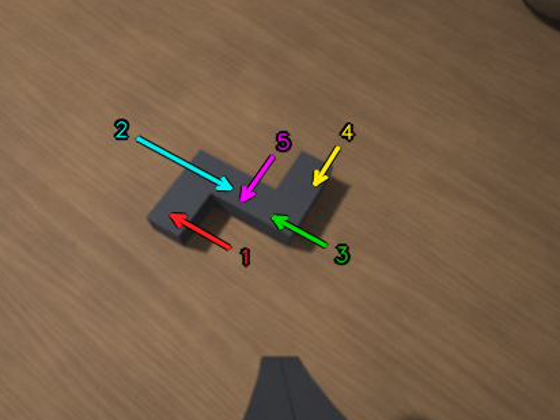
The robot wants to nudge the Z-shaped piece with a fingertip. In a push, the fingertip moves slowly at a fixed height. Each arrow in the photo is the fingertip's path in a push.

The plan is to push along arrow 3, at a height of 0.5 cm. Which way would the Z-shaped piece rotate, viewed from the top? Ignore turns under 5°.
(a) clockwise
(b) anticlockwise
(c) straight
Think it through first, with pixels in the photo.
The push goes from (324, 245) to (274, 217).
In the photo, it goes mostly left.
The center of mass is at (243, 198).
The push's line passes through the center of mass.
Pushing left, through the center of mass, slides it with almost no turn.
Answer: c
